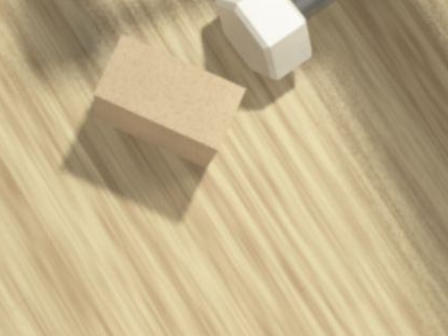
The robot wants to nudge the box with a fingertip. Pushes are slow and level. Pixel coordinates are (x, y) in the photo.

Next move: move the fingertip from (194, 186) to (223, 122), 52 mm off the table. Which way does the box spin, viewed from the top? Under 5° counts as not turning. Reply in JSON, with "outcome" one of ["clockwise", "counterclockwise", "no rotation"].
{"outcome": "counterclockwise"}
